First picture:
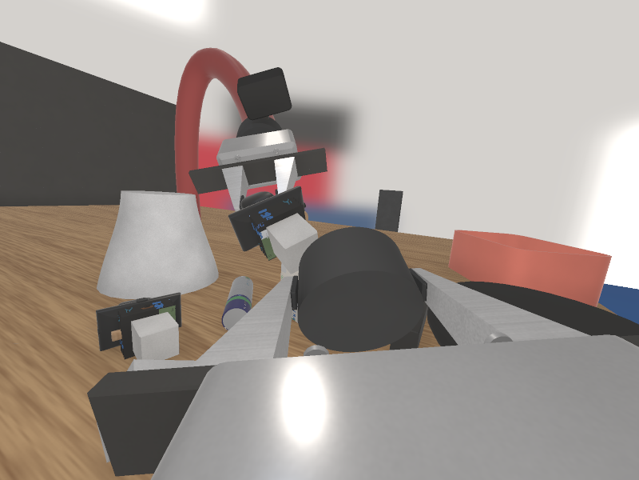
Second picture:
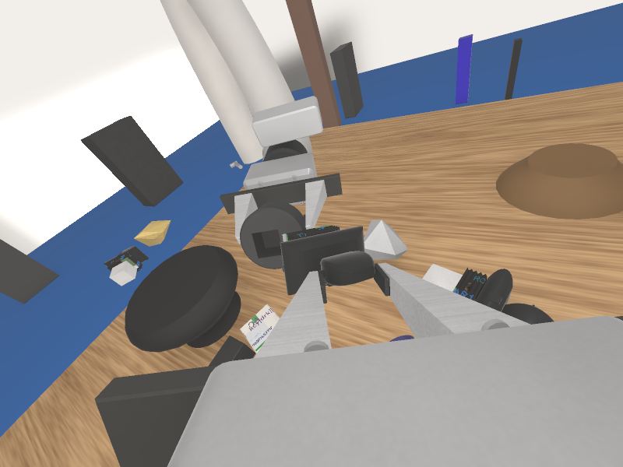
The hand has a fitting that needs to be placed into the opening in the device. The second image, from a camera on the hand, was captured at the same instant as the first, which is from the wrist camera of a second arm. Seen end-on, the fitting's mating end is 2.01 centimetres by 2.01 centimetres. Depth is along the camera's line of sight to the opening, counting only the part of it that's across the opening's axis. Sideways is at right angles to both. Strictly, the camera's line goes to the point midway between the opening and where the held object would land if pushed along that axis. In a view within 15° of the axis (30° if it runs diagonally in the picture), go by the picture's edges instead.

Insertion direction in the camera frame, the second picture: [0.07, -0.30, 0.95]
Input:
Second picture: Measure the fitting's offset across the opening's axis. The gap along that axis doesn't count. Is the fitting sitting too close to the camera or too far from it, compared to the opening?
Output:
Too close
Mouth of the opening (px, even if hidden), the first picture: [356, 271]
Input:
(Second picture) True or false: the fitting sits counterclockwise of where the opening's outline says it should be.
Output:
False.
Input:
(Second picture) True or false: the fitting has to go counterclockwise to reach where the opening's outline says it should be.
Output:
True.
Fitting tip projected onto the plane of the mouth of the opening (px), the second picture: [300, 238]
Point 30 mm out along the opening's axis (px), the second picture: [256, 260]
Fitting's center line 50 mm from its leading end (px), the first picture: [265, 212]
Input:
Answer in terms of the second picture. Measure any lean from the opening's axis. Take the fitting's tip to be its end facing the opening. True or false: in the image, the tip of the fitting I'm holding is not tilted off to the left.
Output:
False
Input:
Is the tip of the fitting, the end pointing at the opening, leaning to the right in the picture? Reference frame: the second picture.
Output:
No
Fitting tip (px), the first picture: [304, 253]
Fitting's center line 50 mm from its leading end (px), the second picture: [335, 262]
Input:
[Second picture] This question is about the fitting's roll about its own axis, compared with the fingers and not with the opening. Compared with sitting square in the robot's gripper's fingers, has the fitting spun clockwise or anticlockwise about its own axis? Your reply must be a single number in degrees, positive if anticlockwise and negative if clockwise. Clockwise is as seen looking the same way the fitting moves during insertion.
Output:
0.1
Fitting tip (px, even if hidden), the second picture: [297, 245]
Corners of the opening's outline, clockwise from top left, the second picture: [251, 233], [277, 229], [283, 254], [258, 258]
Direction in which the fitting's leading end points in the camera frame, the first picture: [0.55, 0.52, -0.65]
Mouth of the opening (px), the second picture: [267, 244]
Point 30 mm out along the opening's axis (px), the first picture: [347, 236]
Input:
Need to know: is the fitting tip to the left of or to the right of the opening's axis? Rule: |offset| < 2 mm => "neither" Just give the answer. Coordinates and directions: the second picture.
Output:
Right
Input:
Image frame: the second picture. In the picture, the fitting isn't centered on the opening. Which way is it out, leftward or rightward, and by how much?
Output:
Rightward, 19 mm
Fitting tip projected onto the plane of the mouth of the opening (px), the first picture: [304, 274]
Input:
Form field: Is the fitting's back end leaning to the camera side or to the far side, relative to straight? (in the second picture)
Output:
The back end leans 23.1° to the camera side.
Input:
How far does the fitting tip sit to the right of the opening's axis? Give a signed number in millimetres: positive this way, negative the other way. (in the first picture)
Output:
-25
